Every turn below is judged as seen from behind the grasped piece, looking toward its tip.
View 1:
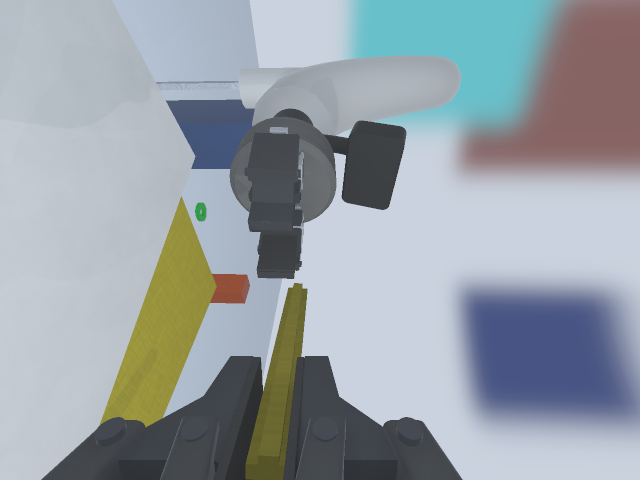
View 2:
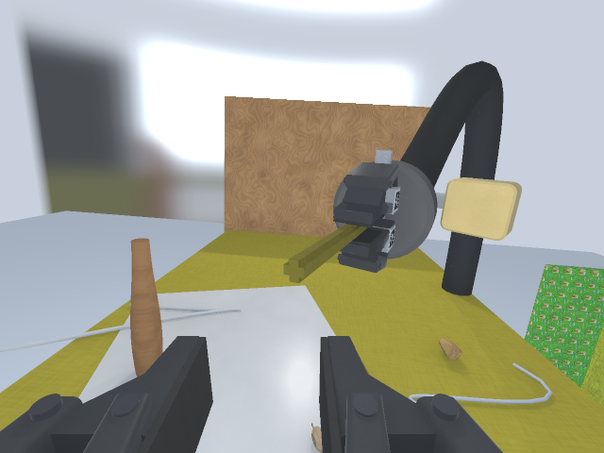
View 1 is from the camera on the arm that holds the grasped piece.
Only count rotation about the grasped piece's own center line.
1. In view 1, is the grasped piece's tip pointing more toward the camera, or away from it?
Away
